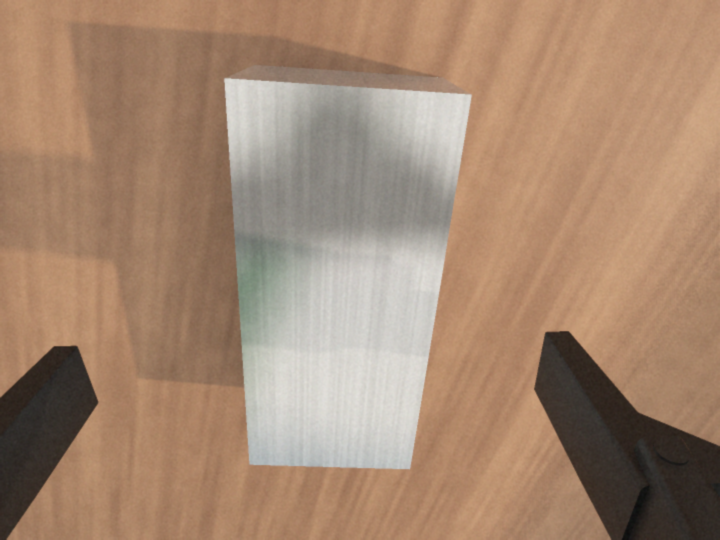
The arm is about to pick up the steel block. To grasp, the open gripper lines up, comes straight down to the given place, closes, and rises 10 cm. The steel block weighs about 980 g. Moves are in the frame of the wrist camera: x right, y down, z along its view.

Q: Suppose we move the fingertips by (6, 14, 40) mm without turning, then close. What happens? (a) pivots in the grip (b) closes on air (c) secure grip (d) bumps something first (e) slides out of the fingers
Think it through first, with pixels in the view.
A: Open fingertips: (182, 393) and (507, 383)
Their height above the table: 8 mm
Way in: clear.
The fingers overlap it by 21 mm from their tips.
Width at the pads: 44 mm
Once gripped, the pads press on it head-on.
Weight: about 980 g
Center of mass: (339, 285), 41 mm horizontally from the middle of where it's gripped
That's more twist than the pads can resist.
Answer: a
